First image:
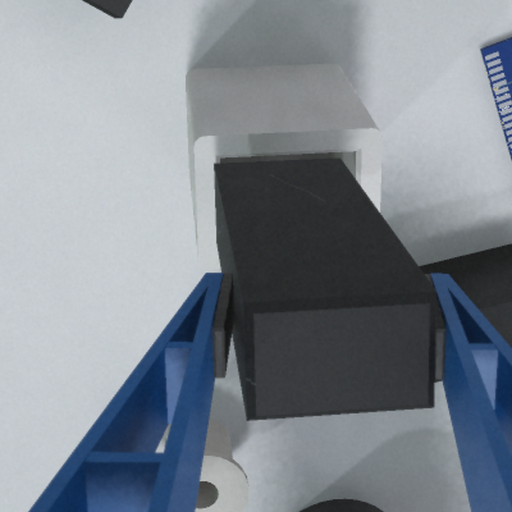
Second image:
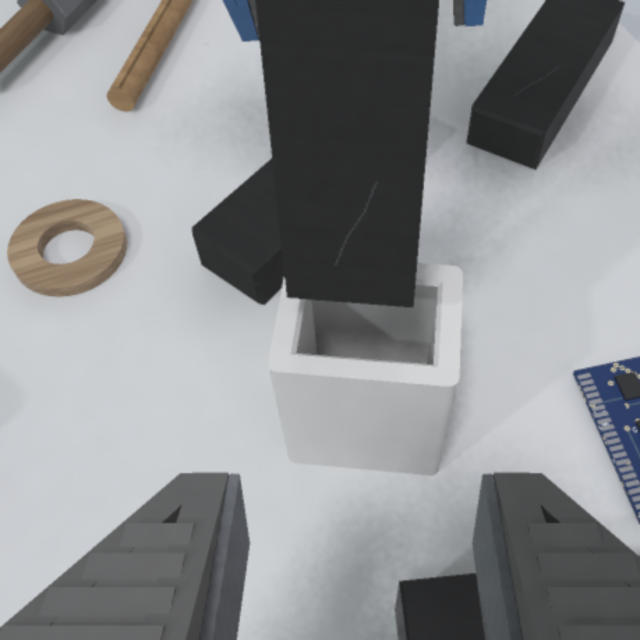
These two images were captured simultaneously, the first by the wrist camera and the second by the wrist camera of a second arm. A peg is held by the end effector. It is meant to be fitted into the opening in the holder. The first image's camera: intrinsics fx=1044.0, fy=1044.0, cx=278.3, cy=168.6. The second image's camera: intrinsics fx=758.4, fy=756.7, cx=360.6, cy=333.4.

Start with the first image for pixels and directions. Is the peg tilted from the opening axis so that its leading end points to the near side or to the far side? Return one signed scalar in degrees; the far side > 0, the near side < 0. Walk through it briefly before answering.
Leading end at (277, 199)
50 mm back along its center line: (312, 284)
If it were straight, that would be at (314, 323)
The difference has a component of 36.1 px to the near side
At about 5.42 px/mm, that's 36.1 / 5.42 = 6.7 mm
Its rear end leans asin(6.7 / 50) = 8° that way, so its leading end points to the far side
Answer: 8
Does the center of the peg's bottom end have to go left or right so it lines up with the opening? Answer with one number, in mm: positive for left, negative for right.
-2.3
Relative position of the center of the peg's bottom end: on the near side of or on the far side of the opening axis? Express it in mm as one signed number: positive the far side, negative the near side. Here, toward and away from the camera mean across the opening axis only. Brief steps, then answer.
The first image: leading end at (277, 199), opening at (289, 200)
The second image: leading end at (354, 277), opening at (369, 316)
Let g be the gap along the axis, d the offset away from the first image's camera, and s the offset to the right in the first image
s ≈ -2.3 mm
In the first image it looks -0.9 mm out along the axis: 0.42 g + 0.91 d + 0.01 s = -0.9
In the second image it looks 8.3 mm out along the axis: 0.55 g - 0.82 d + 0.15 s = 8.3
Solving: g = 8.5 mm, d = -4.9 mm
Answer: -4.9
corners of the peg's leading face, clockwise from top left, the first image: (219, 167), (333, 162), (334, 230), (221, 236)
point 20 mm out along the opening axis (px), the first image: (302, 240)
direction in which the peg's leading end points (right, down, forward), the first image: [-0.11, -0.24, 0.96]
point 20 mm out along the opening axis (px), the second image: (369, 259)
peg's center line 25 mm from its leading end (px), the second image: (353, 182)
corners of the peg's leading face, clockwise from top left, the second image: (304, 248), (412, 256), (407, 306), (293, 298)
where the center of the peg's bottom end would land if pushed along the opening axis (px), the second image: (354, 299)
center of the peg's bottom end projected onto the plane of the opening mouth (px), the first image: (272, 183)
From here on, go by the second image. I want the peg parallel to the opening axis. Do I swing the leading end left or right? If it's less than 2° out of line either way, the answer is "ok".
ok
